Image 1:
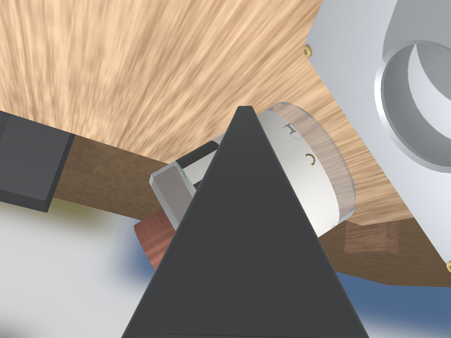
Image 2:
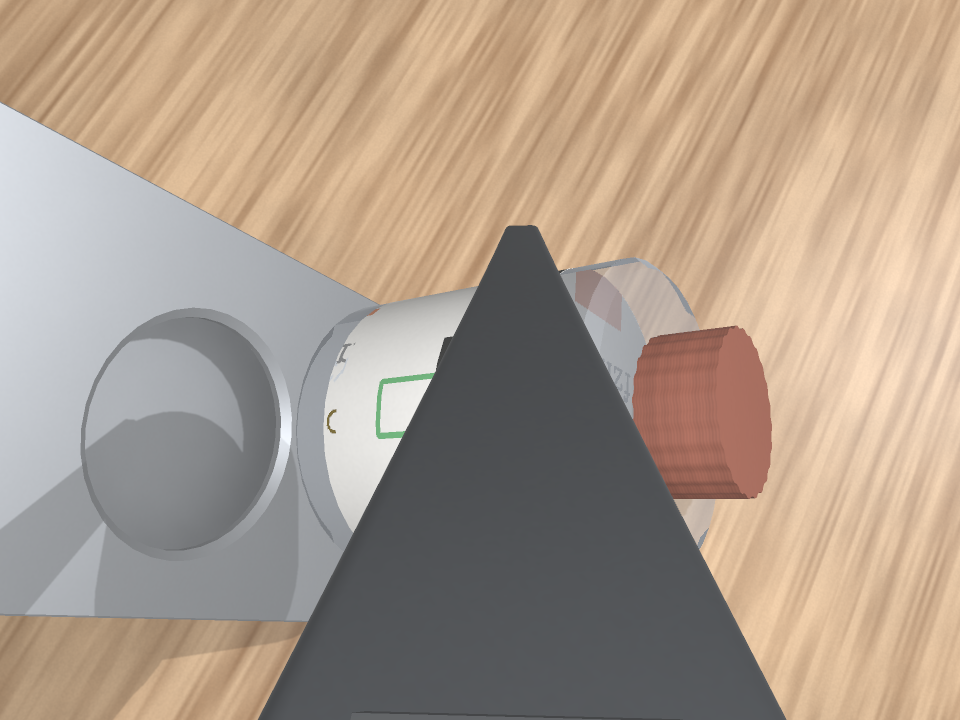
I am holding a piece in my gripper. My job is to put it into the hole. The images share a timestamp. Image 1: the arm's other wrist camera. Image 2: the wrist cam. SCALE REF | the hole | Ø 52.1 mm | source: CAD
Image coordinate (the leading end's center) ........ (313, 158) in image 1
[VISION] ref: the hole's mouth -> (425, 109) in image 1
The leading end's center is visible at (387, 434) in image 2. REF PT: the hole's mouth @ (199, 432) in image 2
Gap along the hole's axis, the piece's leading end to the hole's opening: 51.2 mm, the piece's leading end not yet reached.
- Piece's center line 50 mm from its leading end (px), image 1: (199, 227)
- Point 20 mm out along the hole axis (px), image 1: (385, 128)
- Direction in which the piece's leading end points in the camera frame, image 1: [0.85, -0.50, 0.16]
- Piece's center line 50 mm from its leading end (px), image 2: (624, 419)
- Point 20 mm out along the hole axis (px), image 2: (262, 437)
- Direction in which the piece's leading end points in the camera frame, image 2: [-0.81, 0.11, 0.57]
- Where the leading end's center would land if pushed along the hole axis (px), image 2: (211, 423)
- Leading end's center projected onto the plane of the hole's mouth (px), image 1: (417, 107)
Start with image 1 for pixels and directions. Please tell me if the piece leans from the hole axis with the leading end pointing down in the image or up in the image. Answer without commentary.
Up
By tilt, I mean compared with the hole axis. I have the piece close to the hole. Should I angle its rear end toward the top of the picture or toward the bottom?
Top
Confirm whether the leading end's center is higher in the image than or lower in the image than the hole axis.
Higher
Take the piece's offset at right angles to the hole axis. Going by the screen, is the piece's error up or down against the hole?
The error is up on the screen.
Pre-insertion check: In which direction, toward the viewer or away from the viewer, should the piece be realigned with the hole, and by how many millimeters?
Toward the viewer, 3 mm
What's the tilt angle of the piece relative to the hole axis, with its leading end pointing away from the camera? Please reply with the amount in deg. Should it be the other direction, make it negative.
-4
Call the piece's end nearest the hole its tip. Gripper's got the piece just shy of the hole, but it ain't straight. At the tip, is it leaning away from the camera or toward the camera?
Toward
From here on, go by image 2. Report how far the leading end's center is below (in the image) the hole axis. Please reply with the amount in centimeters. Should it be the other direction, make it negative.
-0.2
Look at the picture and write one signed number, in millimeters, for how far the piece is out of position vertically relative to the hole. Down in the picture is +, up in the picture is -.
-2 mm
